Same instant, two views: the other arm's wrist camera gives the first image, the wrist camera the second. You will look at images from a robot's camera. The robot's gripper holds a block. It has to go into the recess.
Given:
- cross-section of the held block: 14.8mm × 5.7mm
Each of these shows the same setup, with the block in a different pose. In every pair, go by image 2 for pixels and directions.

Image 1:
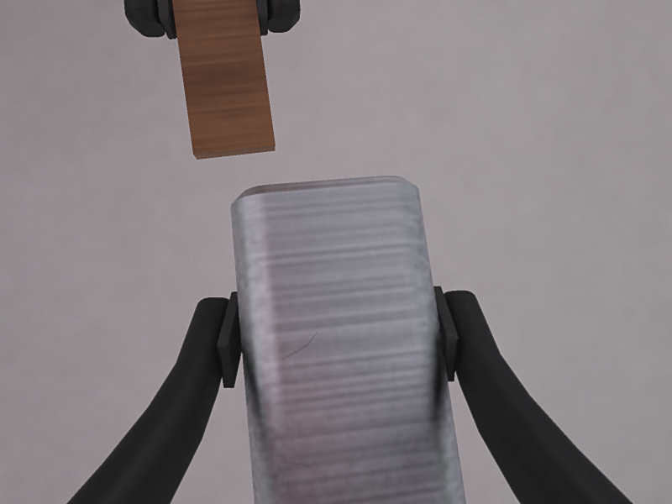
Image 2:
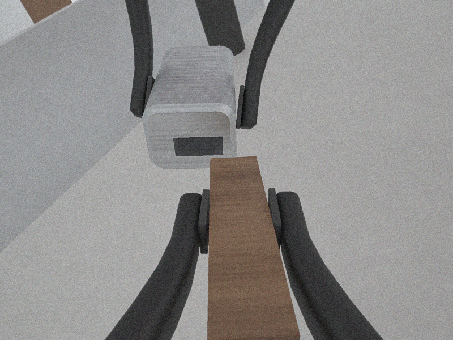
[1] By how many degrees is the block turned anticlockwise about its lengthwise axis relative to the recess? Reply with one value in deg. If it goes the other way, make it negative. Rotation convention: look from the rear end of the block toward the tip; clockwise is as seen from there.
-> 0

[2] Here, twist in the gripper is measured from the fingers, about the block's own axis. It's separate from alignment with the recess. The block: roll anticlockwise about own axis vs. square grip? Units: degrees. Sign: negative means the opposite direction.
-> 0

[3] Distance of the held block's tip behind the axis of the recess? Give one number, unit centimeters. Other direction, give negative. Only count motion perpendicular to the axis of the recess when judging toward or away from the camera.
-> -0.1
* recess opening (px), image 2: [198, 146]

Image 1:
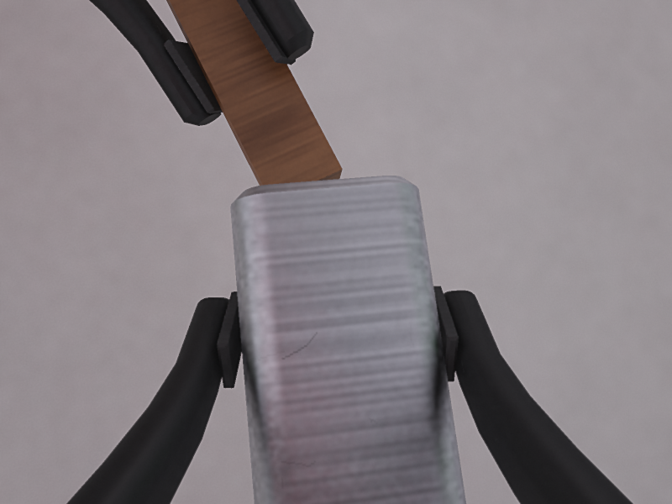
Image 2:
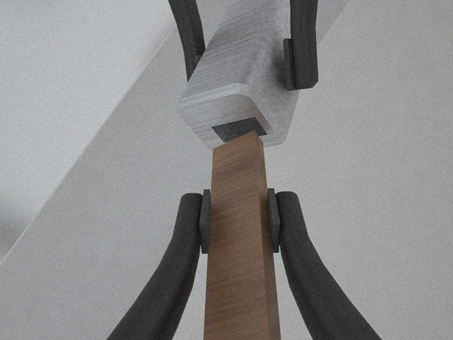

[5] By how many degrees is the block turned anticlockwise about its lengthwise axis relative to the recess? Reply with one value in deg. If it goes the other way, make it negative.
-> -1

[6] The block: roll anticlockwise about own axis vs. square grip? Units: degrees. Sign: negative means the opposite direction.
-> 29

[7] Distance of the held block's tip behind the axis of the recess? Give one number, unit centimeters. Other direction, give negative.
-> 0.2
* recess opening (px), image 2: [238, 130]

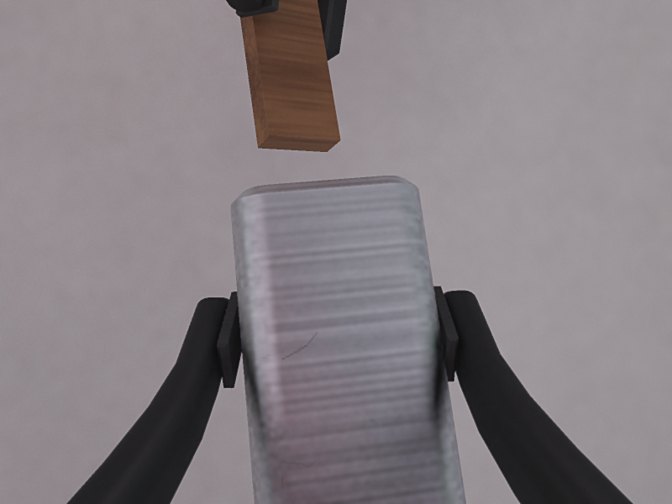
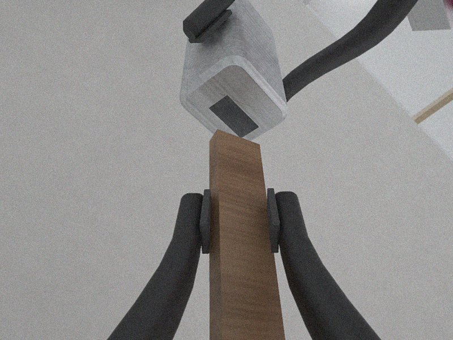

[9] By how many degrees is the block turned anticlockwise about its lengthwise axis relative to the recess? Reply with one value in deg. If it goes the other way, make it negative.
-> 23

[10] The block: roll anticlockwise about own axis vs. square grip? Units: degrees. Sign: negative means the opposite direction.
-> -29

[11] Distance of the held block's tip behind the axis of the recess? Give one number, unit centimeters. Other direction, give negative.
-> 0.0
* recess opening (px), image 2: [234, 117]

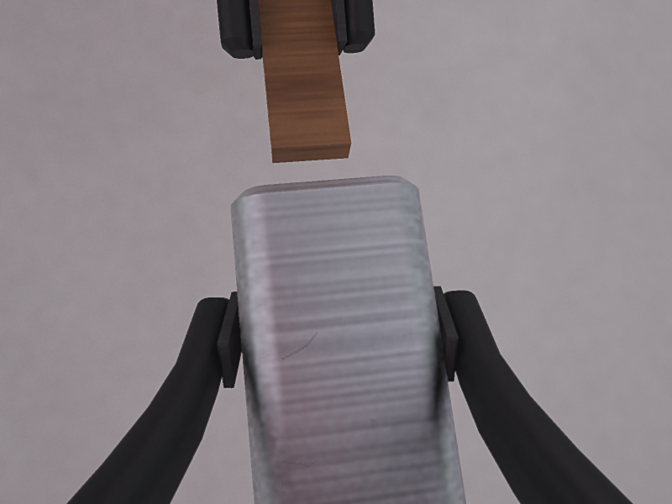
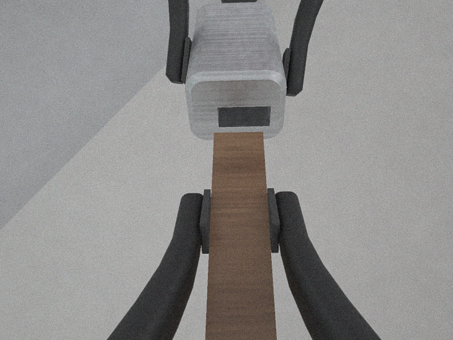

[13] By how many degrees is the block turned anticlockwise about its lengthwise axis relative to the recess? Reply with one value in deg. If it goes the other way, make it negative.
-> 0

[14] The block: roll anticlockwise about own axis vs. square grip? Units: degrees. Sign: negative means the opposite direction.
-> 0

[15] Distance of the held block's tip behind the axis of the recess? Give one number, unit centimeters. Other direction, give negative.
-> 0.0
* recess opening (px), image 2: [244, 117]

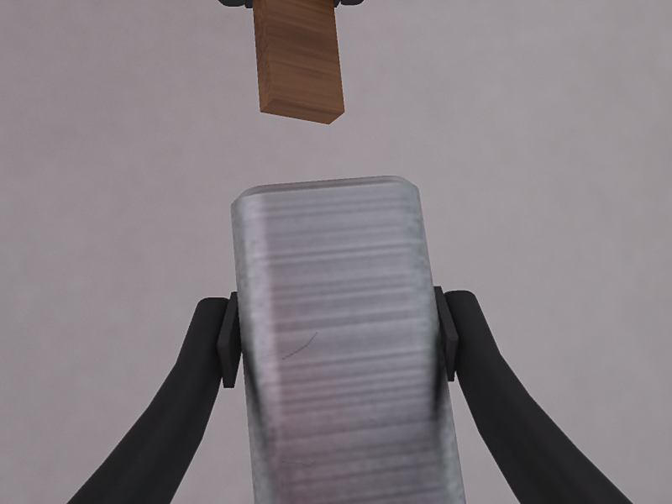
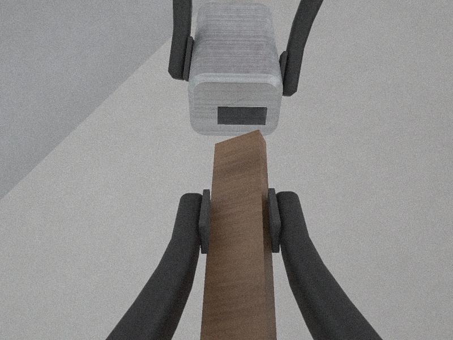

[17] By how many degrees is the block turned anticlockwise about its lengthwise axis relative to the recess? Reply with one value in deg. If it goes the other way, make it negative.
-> 26

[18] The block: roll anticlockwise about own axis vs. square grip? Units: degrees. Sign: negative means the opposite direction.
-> 23

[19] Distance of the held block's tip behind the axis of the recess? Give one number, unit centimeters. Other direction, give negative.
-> -0.3
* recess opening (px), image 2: [241, 116]
